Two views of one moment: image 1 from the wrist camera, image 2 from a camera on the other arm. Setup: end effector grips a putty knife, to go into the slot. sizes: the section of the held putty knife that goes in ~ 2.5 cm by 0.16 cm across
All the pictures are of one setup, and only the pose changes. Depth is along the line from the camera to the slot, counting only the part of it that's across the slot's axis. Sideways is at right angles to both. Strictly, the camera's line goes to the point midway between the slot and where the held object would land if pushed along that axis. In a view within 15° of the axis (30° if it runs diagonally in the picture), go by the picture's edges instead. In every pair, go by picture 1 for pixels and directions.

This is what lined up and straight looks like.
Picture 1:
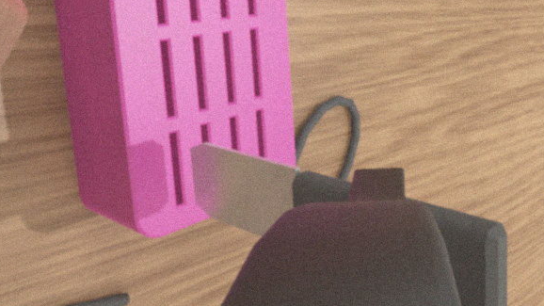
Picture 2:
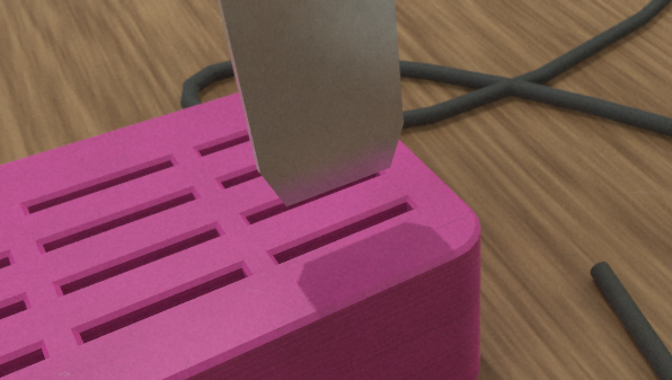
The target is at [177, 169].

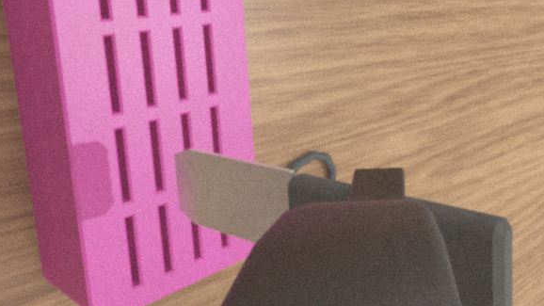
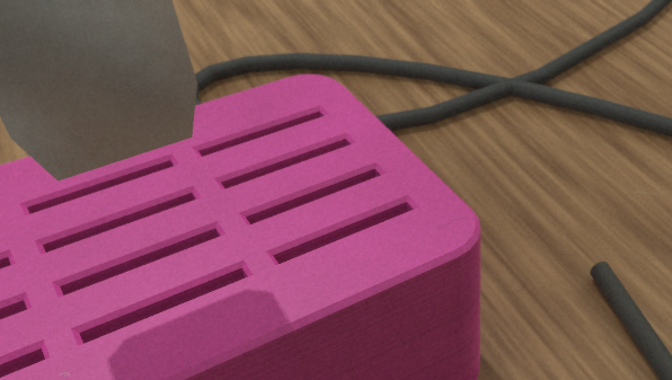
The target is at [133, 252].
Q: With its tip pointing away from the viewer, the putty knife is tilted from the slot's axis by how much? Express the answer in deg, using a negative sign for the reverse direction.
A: -4
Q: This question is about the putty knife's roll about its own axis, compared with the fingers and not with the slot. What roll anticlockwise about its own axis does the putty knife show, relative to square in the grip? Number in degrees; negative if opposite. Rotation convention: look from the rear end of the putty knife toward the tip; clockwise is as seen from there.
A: 0
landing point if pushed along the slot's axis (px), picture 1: [142, 168]

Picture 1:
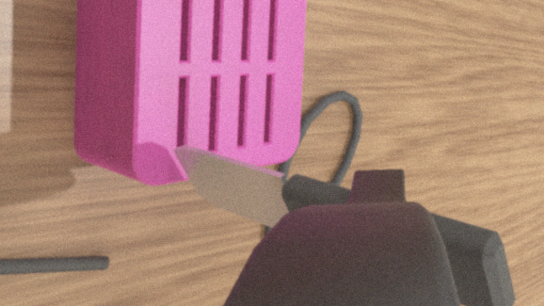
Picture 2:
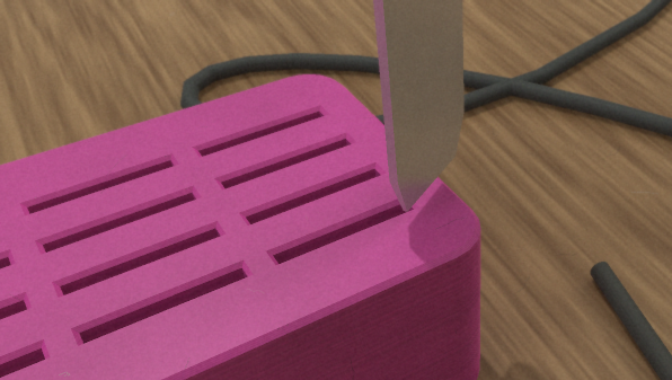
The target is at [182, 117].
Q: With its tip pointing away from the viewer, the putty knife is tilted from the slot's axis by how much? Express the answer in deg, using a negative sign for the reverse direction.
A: -2
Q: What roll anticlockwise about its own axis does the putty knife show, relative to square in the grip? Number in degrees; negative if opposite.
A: 23
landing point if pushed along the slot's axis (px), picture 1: [181, 169]

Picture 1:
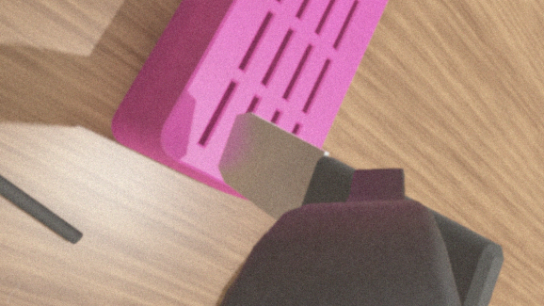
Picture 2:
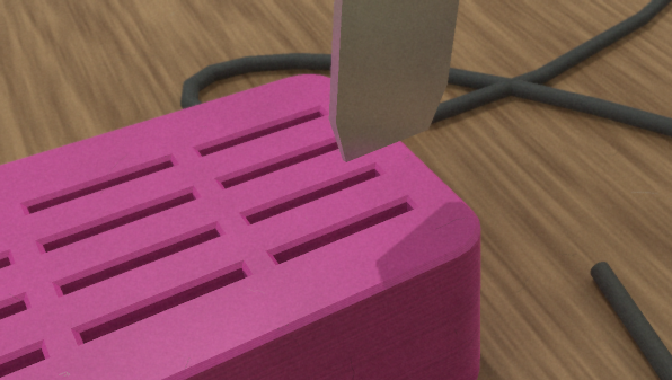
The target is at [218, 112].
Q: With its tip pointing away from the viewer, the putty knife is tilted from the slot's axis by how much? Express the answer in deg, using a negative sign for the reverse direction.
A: 3
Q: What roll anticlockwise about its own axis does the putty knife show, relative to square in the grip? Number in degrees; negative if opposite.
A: -24
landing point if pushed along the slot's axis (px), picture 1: [205, 135]

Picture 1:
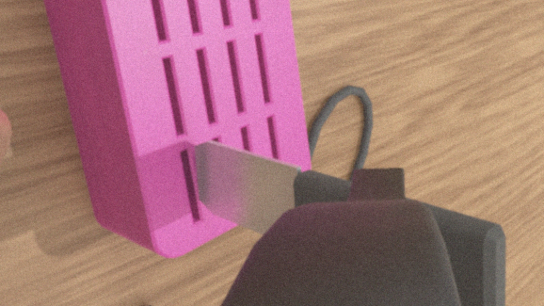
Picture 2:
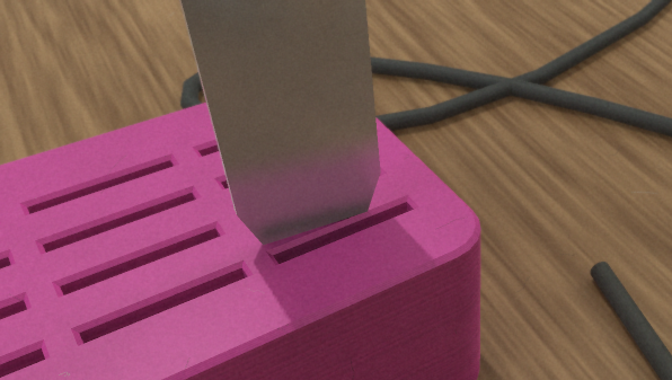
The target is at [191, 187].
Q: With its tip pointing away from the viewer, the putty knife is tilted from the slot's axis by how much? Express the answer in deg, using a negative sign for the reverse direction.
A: 1
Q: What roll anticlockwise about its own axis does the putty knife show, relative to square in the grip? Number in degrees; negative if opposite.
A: 0
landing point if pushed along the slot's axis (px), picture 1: [197, 172]
